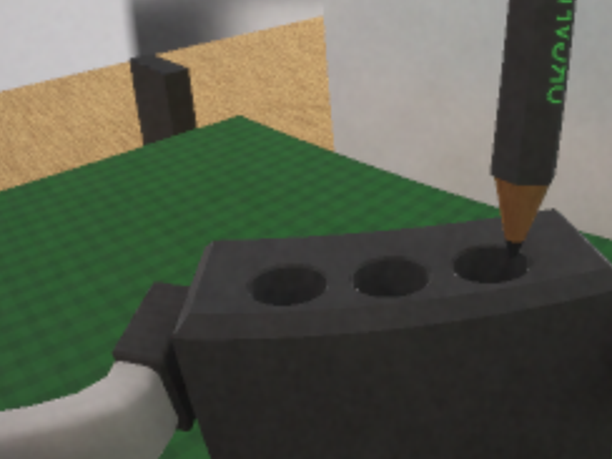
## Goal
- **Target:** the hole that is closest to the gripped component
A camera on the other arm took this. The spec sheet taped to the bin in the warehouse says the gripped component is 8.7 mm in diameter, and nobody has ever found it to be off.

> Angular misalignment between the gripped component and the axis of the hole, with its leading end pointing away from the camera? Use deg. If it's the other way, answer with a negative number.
-3
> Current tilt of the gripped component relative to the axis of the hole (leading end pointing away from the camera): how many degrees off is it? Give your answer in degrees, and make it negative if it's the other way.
-3
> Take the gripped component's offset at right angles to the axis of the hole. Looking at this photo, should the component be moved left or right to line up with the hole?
It should be moved left.
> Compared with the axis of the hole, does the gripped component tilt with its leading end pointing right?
no
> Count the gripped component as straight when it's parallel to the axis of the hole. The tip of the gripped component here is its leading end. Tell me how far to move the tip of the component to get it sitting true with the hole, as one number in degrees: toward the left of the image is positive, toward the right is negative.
-7°
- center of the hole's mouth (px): (491,262)
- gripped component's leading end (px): (511,257)
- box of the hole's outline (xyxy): [453, 245, 529, 281]
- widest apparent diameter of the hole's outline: 77 px
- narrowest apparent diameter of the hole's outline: 36 px
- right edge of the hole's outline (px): (529,261)
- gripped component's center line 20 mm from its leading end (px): (531,109)
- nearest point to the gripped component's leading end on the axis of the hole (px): (491,261)
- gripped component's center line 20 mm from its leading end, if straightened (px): (510,111)
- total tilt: 8°
